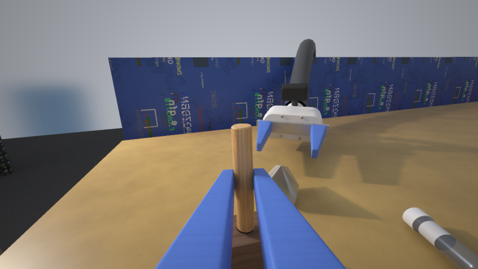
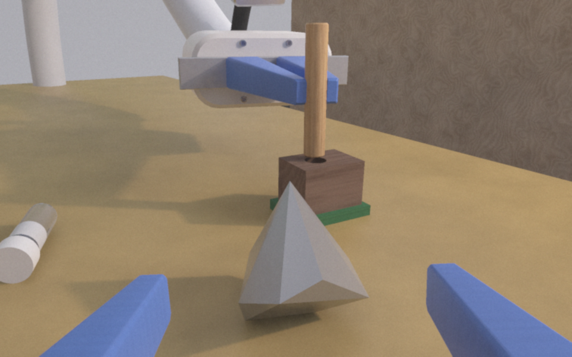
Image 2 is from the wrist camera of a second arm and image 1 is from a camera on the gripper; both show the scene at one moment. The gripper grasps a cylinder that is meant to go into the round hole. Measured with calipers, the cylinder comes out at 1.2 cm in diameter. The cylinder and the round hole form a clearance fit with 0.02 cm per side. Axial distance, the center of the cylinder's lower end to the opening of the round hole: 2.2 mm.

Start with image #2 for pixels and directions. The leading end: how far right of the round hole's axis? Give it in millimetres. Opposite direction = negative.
-1.0
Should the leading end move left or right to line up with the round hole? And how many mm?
Right, 1.0 mm
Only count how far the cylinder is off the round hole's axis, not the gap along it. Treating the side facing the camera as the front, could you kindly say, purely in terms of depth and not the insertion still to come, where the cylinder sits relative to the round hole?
Behind it
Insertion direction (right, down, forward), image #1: [0.04, 0.97, 0.25]
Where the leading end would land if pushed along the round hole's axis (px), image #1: (246, 229)
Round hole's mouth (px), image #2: (315, 160)
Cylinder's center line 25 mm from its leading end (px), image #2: (315, 111)
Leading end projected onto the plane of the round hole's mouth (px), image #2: (313, 159)
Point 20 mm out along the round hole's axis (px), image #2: (316, 125)
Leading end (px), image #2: (314, 155)
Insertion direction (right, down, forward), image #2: [-0.01, 0.94, 0.34]
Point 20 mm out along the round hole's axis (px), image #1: (244, 201)
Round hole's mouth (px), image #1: (245, 227)
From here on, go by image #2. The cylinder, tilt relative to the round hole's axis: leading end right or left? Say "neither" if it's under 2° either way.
neither
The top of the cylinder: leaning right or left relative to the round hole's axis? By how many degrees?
Left, 0.7°
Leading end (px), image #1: (245, 226)
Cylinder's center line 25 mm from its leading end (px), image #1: (244, 194)
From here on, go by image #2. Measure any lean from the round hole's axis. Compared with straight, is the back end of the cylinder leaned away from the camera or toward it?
Away from the camera
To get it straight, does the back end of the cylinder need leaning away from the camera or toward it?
Toward the camera
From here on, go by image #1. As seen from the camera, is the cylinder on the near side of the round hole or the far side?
near
